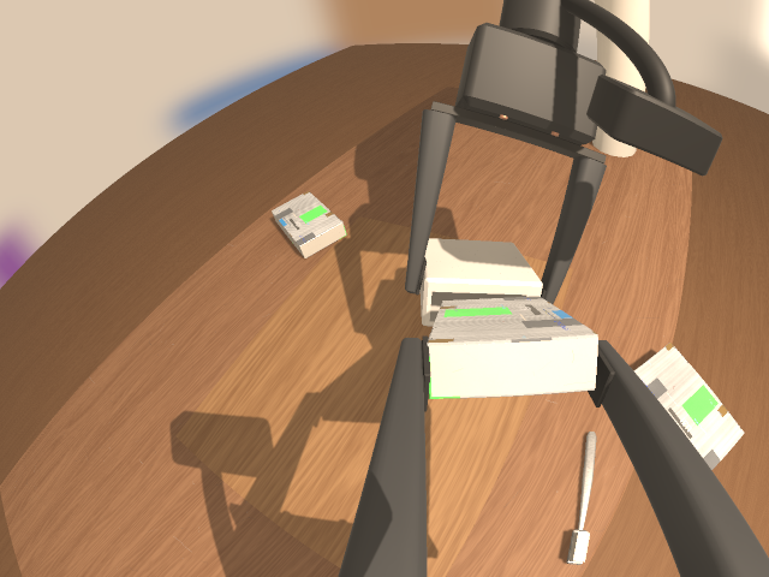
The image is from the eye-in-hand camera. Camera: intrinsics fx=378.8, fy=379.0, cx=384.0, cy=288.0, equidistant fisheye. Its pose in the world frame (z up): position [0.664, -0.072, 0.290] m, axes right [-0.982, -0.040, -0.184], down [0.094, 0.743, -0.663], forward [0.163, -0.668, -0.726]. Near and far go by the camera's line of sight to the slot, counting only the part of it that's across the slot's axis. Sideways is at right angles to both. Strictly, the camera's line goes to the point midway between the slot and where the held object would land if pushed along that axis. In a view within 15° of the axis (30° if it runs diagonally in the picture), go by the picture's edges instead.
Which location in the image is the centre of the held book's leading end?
x=491, y=314

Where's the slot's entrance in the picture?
x=478, y=308

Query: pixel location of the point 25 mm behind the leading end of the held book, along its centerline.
x=495, y=322

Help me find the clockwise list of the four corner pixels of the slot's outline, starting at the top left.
x=431, y=291, x=526, y=294, x=521, y=323, x=429, y=321

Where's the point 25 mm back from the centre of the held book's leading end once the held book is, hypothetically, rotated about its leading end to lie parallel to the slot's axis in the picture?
x=499, y=337

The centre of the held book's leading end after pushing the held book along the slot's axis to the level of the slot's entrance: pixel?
x=489, y=308

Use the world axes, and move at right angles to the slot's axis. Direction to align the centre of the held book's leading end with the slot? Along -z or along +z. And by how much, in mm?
1.2 mm +z

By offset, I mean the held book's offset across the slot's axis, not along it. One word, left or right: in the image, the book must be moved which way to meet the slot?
left

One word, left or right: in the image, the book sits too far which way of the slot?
right

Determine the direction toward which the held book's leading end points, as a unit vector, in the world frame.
[-0.05, -0.74, -0.68]

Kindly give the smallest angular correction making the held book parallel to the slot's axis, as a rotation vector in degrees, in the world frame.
[-21, -3, 5]

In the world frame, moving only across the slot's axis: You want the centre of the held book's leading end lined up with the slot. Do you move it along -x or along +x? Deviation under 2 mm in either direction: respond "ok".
+x

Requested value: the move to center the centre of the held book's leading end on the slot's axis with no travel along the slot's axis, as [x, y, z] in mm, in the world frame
[7.1, -0.1, 1.2]

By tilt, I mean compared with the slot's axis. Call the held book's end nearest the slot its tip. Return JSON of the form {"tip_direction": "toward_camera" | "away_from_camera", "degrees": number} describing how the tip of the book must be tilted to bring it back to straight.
{"tip_direction": "toward_camera", "degrees": 21.7}

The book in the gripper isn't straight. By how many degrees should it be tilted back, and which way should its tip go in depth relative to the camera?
21.7°, tip toward the camera

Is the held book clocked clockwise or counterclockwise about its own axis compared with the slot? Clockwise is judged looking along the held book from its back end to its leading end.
counterclockwise

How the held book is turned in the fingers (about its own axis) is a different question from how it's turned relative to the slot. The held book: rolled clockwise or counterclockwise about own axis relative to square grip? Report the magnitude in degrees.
5.7° counterclockwise
